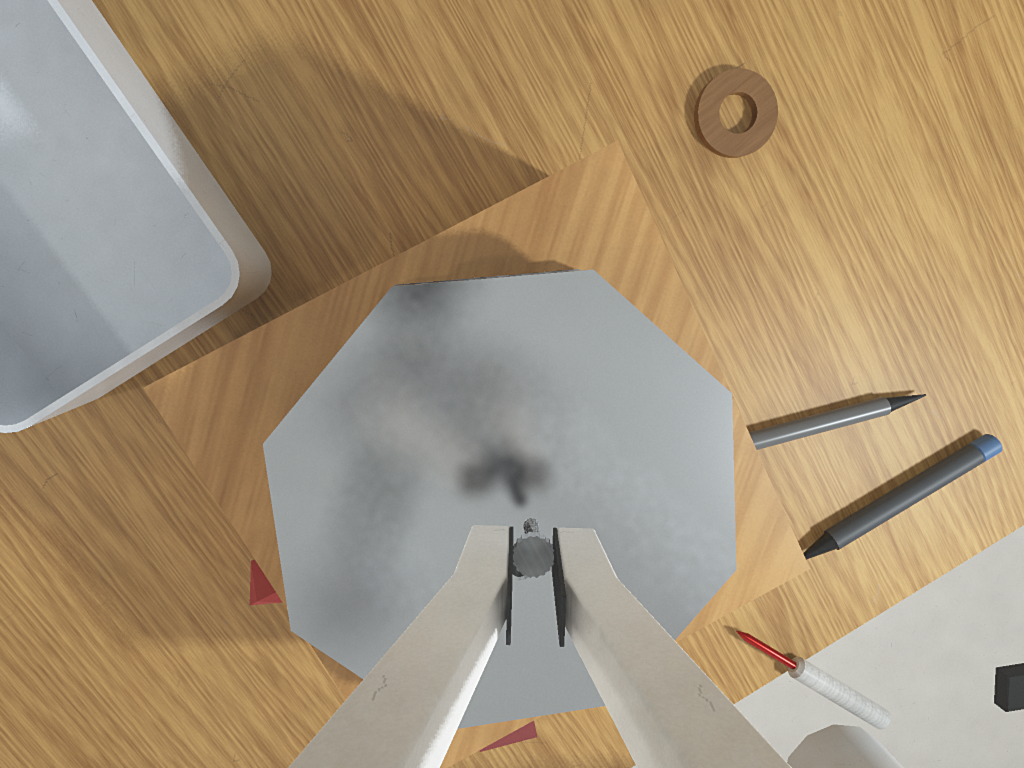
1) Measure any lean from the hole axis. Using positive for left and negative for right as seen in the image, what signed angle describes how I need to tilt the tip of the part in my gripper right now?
5°
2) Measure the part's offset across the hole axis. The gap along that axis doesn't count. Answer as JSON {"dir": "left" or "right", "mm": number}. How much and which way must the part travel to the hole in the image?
{"dir": "left", "mm": 6.8}
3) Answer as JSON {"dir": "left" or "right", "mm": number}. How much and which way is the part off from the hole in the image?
{"dir": "right", "mm": 6.8}
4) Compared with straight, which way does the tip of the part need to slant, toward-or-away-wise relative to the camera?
Toward the camera
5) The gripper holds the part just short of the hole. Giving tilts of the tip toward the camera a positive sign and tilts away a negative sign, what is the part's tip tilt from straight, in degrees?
-8°
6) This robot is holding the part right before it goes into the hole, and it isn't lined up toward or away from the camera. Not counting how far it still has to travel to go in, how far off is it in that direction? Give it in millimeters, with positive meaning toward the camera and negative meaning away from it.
+15.2 mm
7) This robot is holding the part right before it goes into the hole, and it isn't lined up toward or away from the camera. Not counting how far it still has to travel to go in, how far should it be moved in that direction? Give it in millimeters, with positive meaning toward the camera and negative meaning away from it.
-15.2 mm
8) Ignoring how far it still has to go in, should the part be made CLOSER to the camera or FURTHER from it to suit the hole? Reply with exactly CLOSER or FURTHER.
FURTHER
